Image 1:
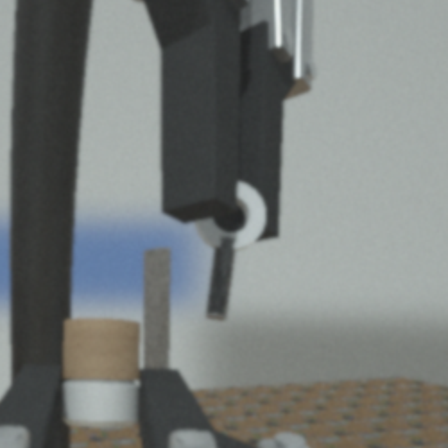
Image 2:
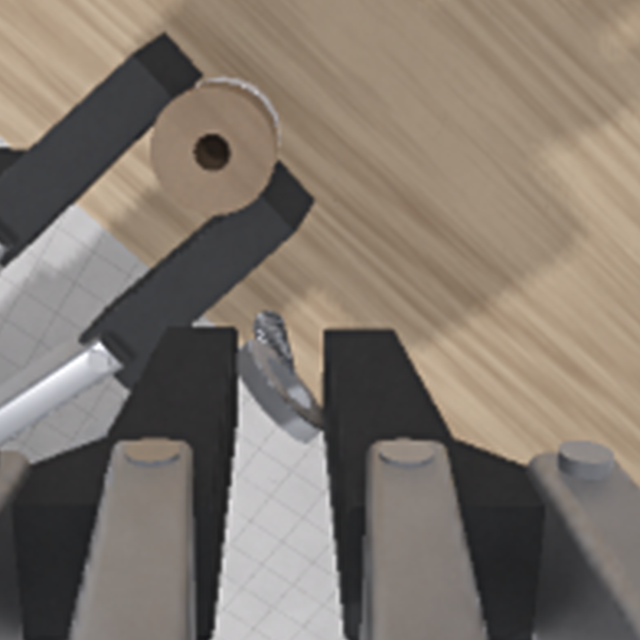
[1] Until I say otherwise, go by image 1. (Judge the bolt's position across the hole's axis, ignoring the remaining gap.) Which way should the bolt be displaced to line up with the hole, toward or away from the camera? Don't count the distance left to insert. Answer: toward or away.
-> away
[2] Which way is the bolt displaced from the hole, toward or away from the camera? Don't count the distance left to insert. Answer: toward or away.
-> toward
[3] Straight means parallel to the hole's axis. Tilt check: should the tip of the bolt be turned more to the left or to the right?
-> right
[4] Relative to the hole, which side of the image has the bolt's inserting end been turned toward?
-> Left
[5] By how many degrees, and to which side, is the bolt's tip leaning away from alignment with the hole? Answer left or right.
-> 6.8 degrees, left
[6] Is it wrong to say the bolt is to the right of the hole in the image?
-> No
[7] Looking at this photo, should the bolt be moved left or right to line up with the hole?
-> It should be moved left.
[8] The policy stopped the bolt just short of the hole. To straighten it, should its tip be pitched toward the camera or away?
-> Its tip should be pitched away from the camera.
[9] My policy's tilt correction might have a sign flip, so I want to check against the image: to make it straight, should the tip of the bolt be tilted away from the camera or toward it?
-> The tip should be tilted away from the camera.
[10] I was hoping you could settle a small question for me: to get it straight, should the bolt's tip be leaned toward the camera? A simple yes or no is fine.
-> No
